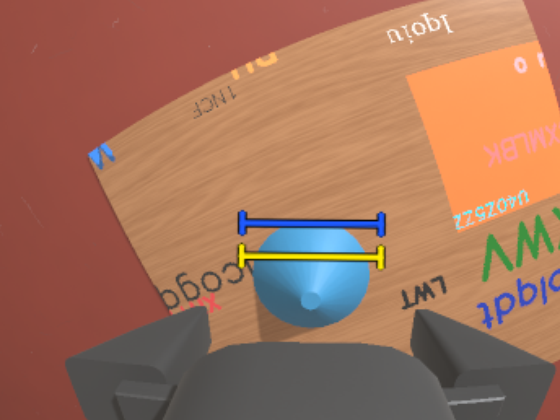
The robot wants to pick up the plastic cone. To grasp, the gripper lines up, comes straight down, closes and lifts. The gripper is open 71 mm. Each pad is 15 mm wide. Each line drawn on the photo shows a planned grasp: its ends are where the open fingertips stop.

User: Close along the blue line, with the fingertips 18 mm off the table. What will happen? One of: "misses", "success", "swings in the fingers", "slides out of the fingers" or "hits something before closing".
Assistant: misses
